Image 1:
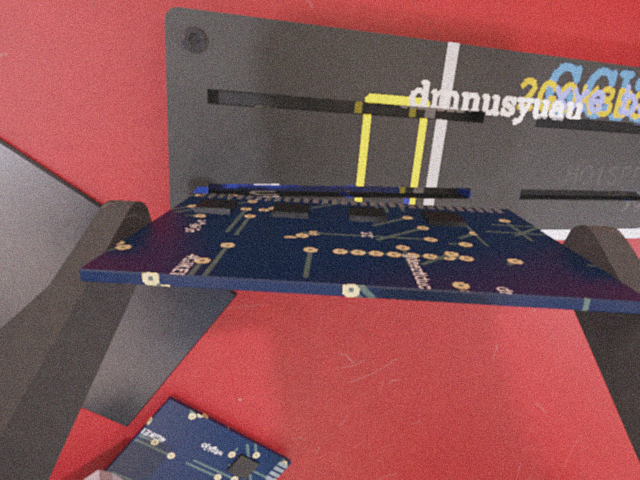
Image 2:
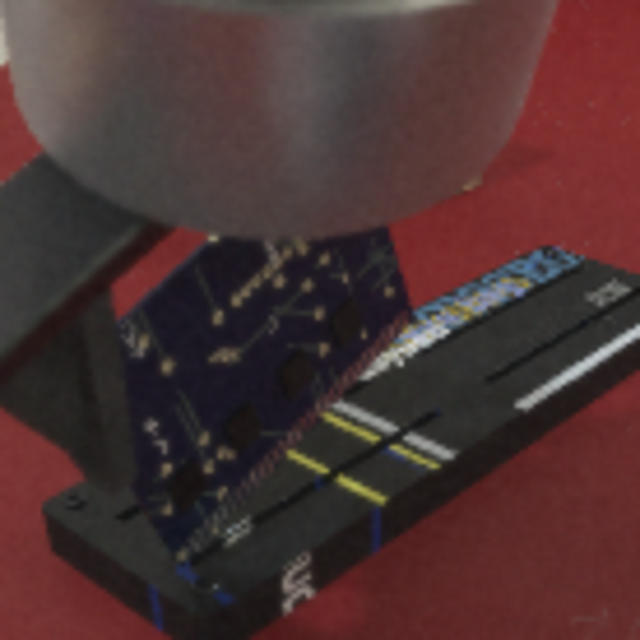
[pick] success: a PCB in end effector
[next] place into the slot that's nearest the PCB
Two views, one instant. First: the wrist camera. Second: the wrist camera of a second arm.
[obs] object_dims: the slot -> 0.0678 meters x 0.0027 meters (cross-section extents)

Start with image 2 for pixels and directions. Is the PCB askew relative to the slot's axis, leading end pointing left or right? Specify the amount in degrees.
14° right
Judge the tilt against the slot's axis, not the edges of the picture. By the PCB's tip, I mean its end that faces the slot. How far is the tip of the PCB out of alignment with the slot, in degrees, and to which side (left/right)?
14 degrees, right
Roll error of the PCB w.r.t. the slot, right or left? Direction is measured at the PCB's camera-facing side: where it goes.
right
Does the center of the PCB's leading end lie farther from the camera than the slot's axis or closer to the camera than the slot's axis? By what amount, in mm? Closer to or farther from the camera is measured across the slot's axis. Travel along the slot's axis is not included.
3.5 mm closer
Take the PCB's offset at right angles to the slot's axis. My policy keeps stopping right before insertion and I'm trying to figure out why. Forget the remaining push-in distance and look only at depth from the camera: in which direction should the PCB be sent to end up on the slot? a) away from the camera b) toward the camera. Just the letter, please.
a
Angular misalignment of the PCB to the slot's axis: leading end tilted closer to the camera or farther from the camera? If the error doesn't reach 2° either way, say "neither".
farther
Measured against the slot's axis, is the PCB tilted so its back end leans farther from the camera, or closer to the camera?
closer
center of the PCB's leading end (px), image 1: (350, 204)
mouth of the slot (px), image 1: (351, 191)
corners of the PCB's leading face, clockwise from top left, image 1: (202, 192), (501, 208), (500, 216), (202, 200)
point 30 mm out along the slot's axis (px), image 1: (410, 226)
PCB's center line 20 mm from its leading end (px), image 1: (353, 229)
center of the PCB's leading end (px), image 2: (303, 434)
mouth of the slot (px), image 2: (324, 479)
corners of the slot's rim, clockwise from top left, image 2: (183, 559), (432, 408), (443, 412), (193, 565)
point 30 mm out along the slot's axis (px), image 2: (318, 337)
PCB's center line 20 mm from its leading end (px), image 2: (269, 354)
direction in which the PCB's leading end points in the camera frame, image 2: [0.25, 0.61, 0.75]
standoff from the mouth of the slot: 12.4 mm
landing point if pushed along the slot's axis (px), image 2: (306, 490)
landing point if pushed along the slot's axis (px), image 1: (332, 192)
